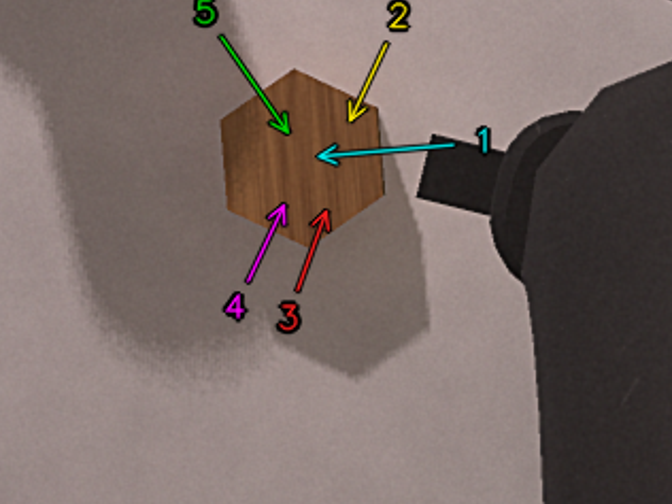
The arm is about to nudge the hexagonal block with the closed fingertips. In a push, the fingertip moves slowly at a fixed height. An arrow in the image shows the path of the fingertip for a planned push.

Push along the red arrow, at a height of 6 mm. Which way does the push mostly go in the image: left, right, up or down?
up

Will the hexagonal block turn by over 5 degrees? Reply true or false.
true
